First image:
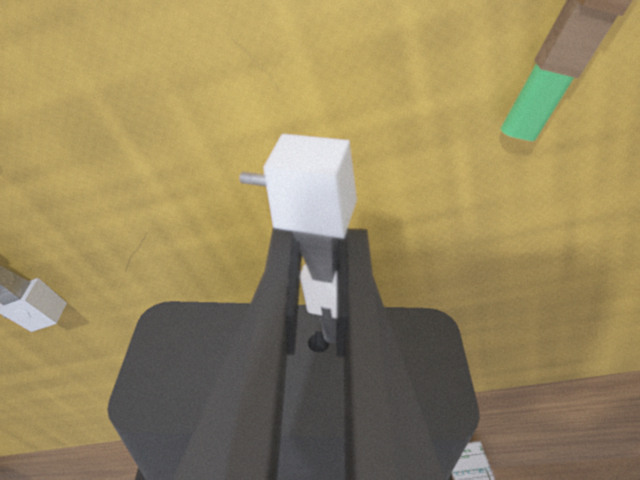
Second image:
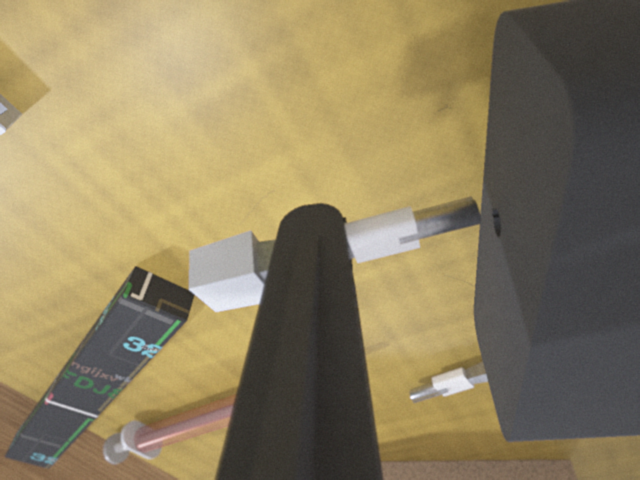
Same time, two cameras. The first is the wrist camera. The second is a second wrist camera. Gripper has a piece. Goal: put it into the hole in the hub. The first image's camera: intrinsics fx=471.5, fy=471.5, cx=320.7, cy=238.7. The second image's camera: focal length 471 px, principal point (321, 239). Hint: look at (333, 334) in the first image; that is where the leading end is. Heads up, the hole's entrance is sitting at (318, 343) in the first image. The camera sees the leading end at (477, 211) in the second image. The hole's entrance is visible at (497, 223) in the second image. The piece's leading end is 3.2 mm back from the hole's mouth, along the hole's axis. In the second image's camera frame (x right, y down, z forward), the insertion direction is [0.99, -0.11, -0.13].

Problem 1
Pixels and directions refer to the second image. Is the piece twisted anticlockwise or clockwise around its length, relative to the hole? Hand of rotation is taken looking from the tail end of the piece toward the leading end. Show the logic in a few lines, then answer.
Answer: Across its leading end, its midline runs from (472, 199) to (482, 223)
Matched to the hole, that would run from (472, 202) to (481, 221)
So it's rolled about 16° clockwise
Final answer: Clockwise
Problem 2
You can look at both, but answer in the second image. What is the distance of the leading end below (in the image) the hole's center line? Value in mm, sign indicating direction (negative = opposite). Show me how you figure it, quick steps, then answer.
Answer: Leading end at (477, 211), hole at (497, 223)
Gap along the axis ≈ 3.2 mm
Pushed straight in, it lands at (498, 209)
Its miss has a component of 13.7 px toward the top of the picture
Scale that way ≈ 6.38 px/mm
Offset = 13.7 / 6.38 = 2.1 mm
Final answer: -2.1
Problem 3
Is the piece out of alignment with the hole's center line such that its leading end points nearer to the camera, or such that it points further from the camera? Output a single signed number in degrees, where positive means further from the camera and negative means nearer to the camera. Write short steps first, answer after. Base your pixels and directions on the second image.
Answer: If it were straight, the piece would be seen about 79° from end-on
It's seen about 80° from end-on
Its tail end leans 80 - 79 = 1° further from the camera, so its leading end points nearer to the camera
Final answer: -1
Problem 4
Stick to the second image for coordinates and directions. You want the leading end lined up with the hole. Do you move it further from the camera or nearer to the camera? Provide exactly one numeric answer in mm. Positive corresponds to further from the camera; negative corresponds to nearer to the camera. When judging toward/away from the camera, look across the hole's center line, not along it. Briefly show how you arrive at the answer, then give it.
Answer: The second image: leading end at (477, 211), hole at (497, 223)
The first image: leading end at (333, 334), hole at (318, 343)
Let g be the gap along the axis, d the offset away from the second image's camera, and s the offset downward in the second image
s ≈ -2.1 mm
In the second image it looks 2.7 mm out along the axis: 0.97 g + 0.22 d = 2.7
In the first image it looks 3.0 mm across the axis (right is positive): -0.68 d - 0.73 s = 3.0
Solving: g = 3.3 mm, d = -2.2 mm
Final answer: +2.2
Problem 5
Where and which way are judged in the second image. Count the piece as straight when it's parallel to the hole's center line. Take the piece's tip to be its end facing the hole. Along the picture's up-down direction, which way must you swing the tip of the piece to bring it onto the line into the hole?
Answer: Downward
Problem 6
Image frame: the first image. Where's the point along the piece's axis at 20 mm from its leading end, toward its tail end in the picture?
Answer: (324, 275)
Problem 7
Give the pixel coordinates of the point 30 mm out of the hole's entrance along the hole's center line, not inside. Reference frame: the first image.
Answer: (323, 239)
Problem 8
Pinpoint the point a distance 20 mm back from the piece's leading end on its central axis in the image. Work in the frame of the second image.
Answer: (352, 243)
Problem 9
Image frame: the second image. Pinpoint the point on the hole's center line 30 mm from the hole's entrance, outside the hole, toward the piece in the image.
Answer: (311, 243)
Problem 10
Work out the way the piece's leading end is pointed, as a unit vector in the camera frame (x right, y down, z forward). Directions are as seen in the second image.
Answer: [0.96, -0.25, -0.15]
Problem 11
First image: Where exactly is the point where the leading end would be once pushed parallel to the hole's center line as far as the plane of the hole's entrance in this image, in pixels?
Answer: (332, 343)
